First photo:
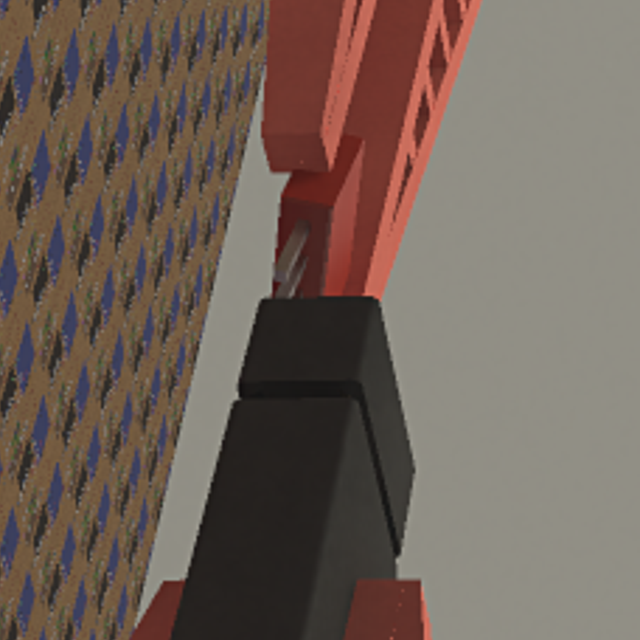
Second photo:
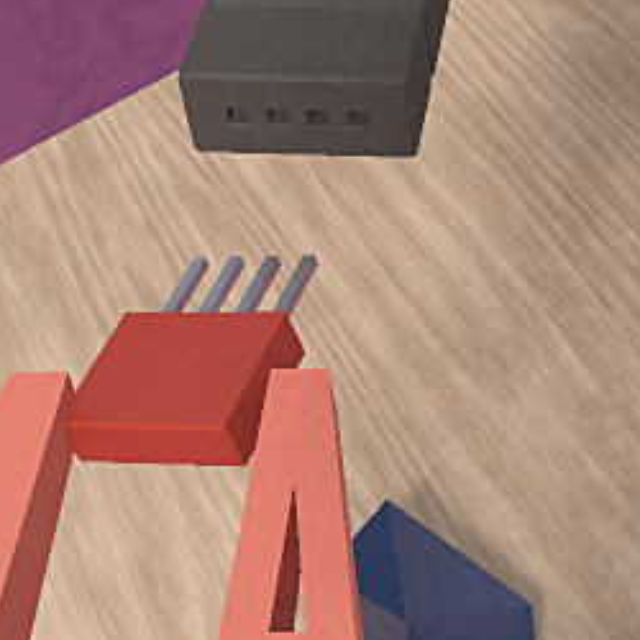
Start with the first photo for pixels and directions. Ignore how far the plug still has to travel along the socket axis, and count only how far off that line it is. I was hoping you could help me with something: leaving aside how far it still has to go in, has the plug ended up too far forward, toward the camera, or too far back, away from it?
back
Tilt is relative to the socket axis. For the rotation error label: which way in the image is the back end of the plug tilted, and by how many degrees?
Right, 6°
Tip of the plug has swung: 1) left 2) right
1
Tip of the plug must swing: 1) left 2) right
2
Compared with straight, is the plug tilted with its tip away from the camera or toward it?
It's tilted with its tip toward the camera.
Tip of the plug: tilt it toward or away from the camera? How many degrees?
Away, 9°
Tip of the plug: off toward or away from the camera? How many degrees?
Toward, 9°
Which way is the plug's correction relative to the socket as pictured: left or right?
Right
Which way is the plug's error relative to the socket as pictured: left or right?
Left
